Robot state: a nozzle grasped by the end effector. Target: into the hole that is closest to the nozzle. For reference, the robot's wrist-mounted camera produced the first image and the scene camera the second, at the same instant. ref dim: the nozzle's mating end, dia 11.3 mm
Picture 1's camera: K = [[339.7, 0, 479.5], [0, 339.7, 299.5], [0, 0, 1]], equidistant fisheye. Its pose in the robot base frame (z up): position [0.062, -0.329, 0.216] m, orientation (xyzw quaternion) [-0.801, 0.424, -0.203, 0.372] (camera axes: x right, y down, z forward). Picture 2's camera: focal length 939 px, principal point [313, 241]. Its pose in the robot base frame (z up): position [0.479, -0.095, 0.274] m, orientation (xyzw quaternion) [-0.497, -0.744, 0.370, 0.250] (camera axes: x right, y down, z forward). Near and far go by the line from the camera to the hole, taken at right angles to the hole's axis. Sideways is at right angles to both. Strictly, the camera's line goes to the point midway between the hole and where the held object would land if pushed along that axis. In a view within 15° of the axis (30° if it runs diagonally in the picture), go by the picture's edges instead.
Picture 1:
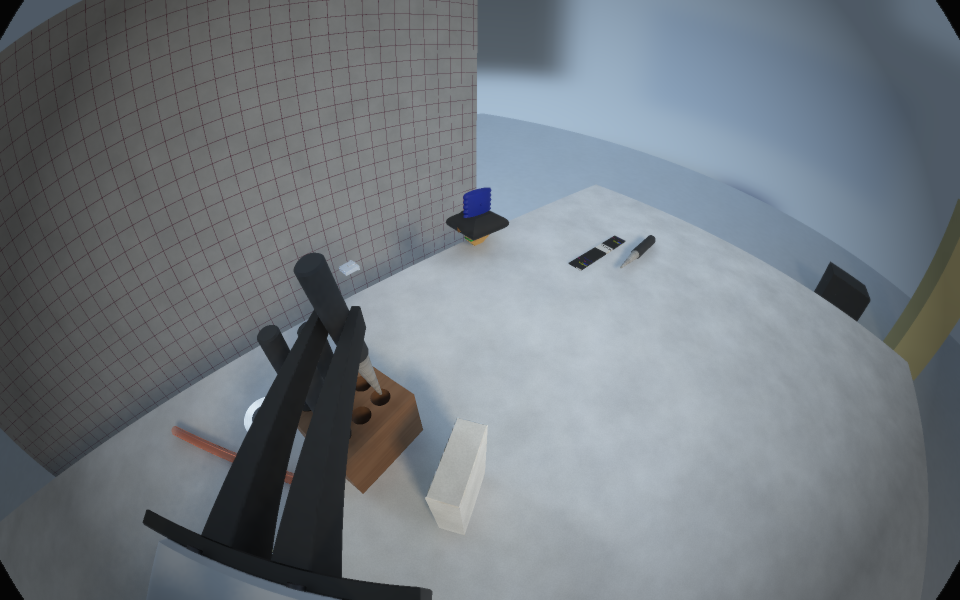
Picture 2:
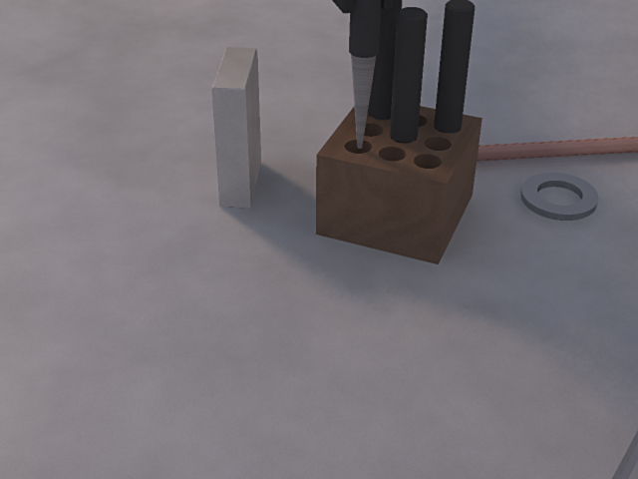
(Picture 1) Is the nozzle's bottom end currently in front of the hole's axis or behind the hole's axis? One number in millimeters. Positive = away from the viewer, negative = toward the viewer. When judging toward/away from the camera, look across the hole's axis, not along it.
2
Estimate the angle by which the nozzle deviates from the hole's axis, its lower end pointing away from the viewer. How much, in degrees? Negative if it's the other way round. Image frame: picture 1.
6.6
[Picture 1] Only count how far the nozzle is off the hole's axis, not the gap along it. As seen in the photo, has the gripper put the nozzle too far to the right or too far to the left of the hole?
It has put it too far to the right.
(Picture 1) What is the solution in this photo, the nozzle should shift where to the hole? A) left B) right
A
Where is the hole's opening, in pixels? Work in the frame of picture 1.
[380, 397]
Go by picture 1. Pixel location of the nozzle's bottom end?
[380, 393]
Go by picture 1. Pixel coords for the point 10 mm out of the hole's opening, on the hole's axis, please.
[376, 387]
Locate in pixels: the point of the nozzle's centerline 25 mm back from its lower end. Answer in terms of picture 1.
[368, 373]
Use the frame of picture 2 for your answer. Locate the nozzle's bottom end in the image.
[359, 147]
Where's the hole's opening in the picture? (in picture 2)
[358, 146]
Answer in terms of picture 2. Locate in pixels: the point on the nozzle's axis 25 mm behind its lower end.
[361, 95]
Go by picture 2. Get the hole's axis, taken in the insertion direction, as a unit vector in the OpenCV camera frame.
[0.00, 0.80, 0.60]
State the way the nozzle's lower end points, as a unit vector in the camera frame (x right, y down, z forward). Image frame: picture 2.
[-0.02, 0.88, 0.47]
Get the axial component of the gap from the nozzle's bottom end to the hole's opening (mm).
1 mm
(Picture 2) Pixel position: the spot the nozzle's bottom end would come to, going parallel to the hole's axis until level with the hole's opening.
[359, 148]
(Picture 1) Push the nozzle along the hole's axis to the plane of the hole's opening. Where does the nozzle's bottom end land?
[380, 394]
